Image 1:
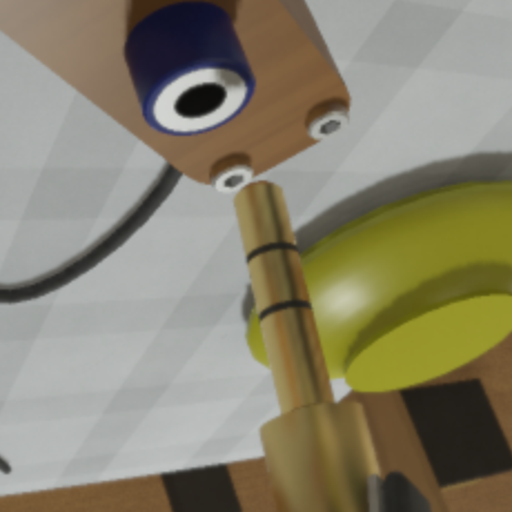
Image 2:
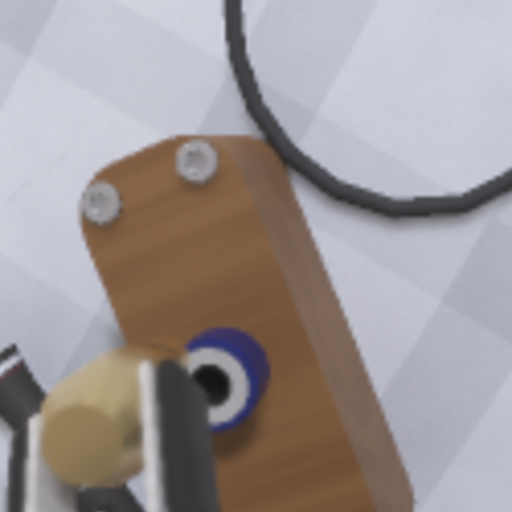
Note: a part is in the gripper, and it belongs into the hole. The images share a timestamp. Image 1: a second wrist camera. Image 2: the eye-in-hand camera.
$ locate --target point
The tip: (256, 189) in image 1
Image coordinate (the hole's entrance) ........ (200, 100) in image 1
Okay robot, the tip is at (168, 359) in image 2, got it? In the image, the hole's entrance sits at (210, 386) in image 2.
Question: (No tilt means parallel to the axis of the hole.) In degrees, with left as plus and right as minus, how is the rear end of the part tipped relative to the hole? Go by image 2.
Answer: -7°
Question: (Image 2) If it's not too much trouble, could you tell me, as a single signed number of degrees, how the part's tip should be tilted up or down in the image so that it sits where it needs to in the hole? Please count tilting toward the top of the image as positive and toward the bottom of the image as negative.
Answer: +3°
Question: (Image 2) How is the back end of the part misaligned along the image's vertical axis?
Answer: Tilted up
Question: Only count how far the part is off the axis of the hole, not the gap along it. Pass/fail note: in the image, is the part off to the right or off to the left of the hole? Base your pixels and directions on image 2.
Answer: Off to the left
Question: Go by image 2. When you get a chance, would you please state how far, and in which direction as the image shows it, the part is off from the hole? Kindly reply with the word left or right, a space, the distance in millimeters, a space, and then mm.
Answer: left 3.4 mm
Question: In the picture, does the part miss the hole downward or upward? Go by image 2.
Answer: It misses upward in the picture.
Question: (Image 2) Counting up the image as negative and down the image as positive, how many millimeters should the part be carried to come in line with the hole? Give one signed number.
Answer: +6.2 mm
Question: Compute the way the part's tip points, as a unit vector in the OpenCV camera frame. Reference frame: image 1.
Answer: [-0.23, -0.89, 0.39]
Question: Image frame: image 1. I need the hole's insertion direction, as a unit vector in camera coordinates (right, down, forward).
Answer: [-0.35, -0.84, 0.42]
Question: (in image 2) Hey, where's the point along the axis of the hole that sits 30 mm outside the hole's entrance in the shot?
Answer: (154, 439)
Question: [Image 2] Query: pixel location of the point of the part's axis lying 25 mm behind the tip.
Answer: (137, 390)
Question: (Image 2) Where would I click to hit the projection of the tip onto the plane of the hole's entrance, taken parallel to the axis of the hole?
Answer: (188, 344)
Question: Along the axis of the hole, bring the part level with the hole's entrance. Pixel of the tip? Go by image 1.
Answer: (230, 121)
